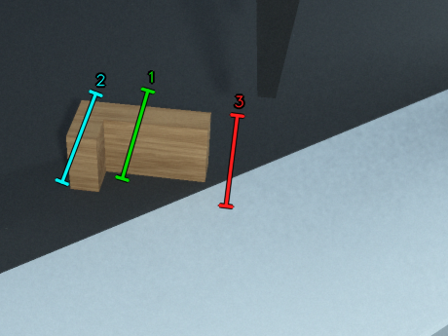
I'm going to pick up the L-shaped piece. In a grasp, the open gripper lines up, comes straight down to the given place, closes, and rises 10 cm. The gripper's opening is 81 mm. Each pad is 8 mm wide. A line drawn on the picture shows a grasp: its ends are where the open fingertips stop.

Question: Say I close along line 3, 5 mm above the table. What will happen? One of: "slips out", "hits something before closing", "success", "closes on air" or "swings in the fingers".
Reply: closes on air
